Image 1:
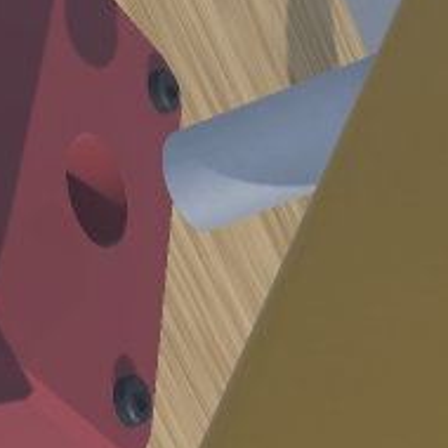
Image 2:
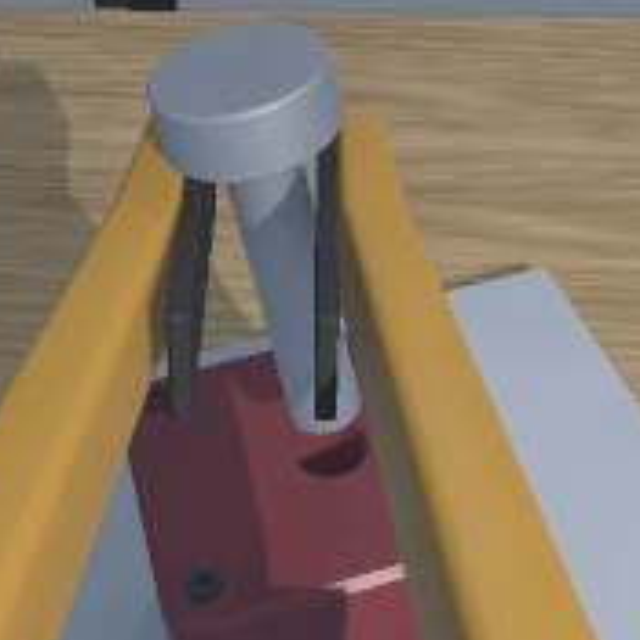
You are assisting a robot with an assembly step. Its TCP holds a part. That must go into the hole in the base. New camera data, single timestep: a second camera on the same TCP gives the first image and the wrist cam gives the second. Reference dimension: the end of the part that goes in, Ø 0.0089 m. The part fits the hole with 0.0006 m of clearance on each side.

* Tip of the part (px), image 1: (192, 181)
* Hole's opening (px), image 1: (97, 190)
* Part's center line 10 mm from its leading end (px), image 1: (295, 141)
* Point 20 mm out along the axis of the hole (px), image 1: (310, 131)
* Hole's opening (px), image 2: (330, 447)
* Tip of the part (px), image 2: (325, 407)
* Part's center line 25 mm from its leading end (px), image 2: (285, 252)
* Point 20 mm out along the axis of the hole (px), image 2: (318, 331)
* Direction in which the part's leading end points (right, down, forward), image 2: [0.18, 0.83, 0.52]
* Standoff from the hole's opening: 9.5 mm
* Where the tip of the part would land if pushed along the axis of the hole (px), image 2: (331, 460)
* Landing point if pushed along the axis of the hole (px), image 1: (91, 208)

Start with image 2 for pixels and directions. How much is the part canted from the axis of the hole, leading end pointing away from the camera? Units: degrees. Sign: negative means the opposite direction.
-1

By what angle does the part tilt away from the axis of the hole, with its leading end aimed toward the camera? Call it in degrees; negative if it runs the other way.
+1

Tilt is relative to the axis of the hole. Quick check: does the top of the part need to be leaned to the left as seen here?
No.

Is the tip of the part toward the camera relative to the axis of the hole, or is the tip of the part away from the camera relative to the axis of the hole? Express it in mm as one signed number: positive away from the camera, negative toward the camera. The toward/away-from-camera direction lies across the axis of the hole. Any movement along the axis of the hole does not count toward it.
-2.3

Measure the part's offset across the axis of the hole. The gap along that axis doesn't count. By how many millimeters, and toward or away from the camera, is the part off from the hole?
2.3 mm toward the camera.
